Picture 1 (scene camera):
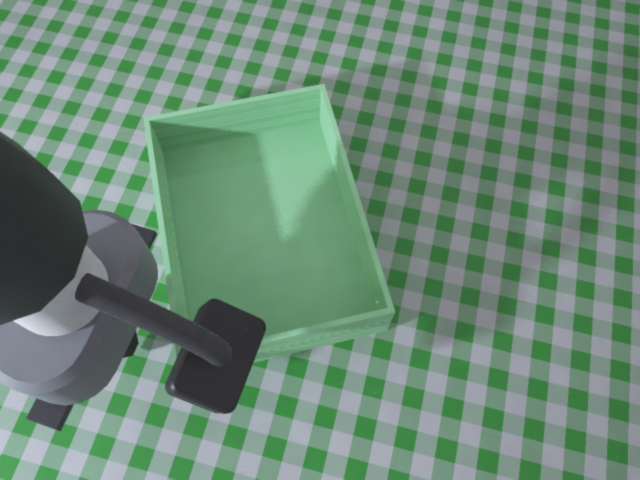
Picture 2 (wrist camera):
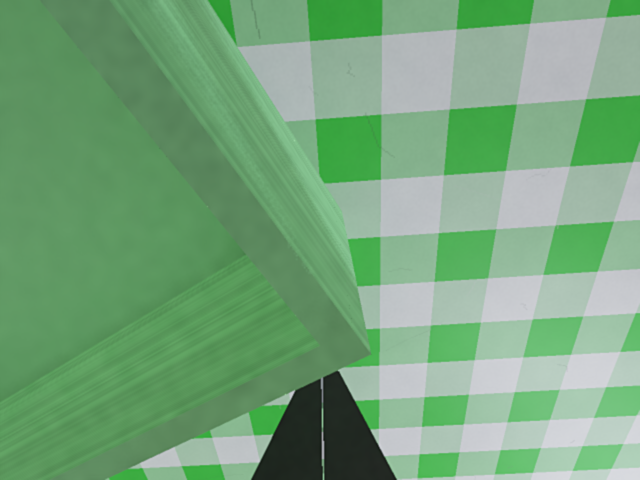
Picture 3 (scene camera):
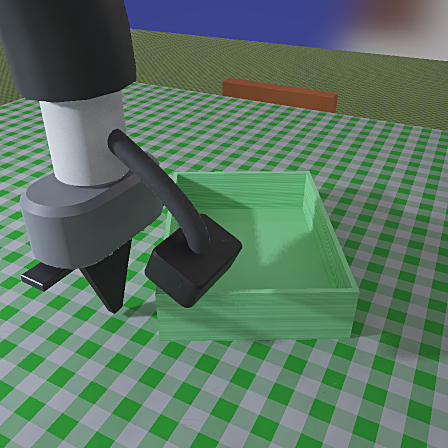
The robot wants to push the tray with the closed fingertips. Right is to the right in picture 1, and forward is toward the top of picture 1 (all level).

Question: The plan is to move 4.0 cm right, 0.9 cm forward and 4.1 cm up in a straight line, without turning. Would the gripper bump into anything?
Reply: Yes.
